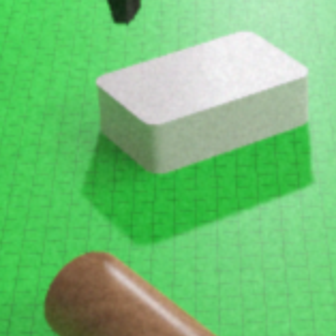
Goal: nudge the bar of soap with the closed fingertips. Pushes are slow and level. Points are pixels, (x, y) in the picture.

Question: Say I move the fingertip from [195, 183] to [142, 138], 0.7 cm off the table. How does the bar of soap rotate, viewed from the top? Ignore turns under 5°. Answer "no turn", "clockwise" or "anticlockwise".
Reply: clockwise
